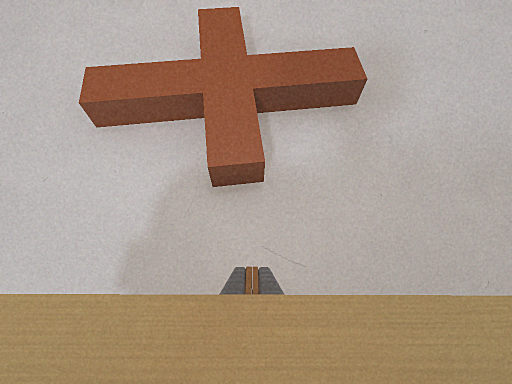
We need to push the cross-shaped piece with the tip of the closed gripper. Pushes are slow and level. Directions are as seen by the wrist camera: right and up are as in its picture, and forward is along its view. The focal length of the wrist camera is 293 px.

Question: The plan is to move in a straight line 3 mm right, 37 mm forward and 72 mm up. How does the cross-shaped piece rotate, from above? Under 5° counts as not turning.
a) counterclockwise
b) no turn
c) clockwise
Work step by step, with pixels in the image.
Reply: The push goes from (252, 277) to (259, 118).
In the image, it goes mostly up.
The center of mass is at (227, 86).
The push's line passes right of the center of mass.
Pushing up, right of the center of mass, turns it counterclockwise.
Answer: a

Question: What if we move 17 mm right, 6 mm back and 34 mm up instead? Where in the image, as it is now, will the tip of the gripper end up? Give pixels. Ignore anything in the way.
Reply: (297, 190)

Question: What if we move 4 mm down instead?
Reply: (252, 287)

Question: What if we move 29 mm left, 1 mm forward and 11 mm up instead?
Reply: (179, 249)

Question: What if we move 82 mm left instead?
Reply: (42, 277)
